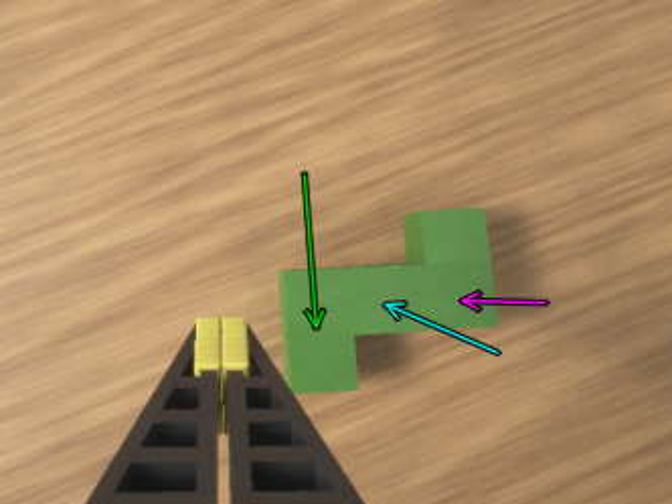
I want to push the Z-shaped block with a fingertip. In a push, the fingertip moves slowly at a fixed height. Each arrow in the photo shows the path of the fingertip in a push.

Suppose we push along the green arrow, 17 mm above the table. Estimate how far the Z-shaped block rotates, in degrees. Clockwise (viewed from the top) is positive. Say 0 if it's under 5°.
-38

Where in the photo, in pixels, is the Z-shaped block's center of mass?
(381, 297)

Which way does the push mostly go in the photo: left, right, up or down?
down
